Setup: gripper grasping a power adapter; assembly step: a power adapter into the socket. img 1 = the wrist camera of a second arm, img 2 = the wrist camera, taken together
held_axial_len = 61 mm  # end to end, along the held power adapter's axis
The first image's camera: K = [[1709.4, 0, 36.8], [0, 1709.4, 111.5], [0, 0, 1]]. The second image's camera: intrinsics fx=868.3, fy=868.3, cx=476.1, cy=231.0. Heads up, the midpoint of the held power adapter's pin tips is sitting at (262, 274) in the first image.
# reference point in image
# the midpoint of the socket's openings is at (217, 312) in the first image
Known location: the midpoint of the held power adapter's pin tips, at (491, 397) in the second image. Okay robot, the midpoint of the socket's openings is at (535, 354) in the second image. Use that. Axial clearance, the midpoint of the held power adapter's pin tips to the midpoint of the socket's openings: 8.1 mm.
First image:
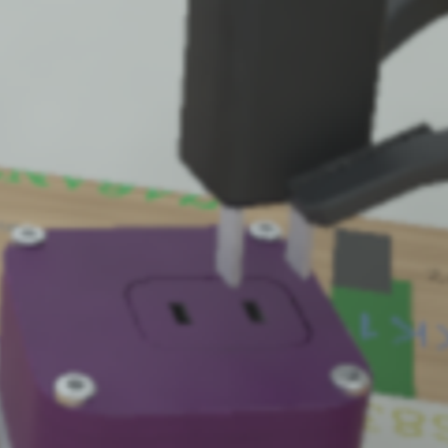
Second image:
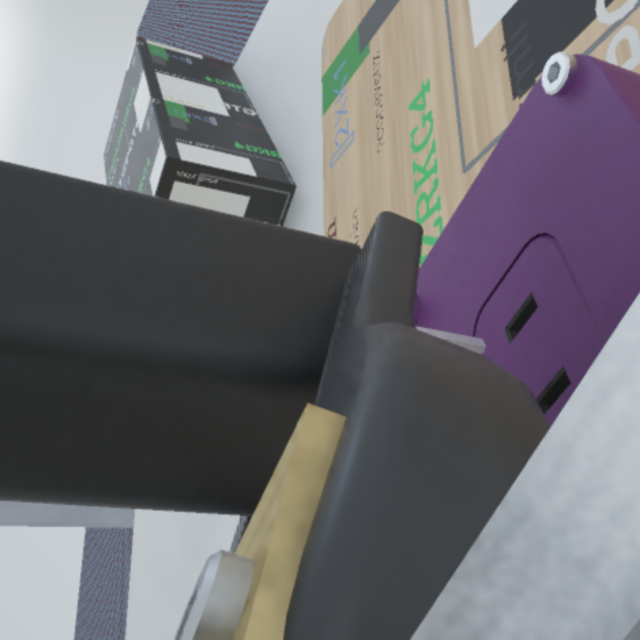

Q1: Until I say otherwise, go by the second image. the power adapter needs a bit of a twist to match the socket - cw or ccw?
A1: cw
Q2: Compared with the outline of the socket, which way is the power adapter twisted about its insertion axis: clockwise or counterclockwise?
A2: It's twisted counterclockwise.
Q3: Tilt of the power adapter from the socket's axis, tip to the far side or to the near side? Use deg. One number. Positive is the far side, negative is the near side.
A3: -1
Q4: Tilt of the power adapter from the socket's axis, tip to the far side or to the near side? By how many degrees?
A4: Near side, 1°
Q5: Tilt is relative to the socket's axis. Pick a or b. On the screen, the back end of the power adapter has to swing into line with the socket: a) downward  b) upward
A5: a
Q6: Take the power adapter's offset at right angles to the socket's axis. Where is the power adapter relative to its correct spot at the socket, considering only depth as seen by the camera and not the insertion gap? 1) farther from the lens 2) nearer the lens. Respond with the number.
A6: 2
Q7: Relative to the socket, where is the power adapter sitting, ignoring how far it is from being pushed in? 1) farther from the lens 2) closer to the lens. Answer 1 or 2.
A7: 2
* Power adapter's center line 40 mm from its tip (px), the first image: (282, 50)
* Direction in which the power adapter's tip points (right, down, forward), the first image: [-0.02, 0.91, 0.40]
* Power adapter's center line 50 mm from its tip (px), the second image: (43, 328)
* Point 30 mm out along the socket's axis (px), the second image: (320, 324)
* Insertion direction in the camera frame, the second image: [0.84, 0.19, 0.51]
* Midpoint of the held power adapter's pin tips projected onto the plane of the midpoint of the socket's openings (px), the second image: (545, 402)
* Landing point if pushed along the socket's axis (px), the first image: (257, 316)
